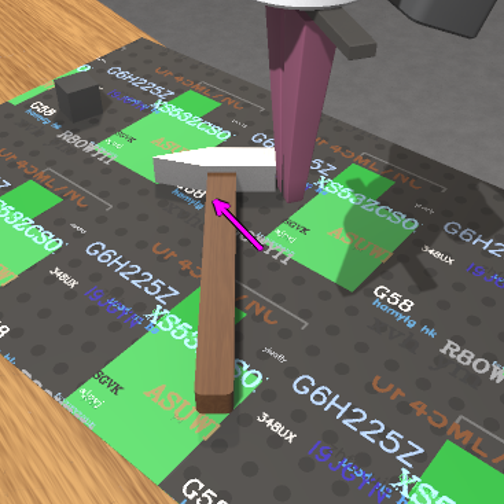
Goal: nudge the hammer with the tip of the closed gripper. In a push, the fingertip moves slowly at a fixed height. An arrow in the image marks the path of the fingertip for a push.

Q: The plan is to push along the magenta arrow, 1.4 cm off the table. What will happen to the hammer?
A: It slides, and turns clockwise by about 25° (seen from above).
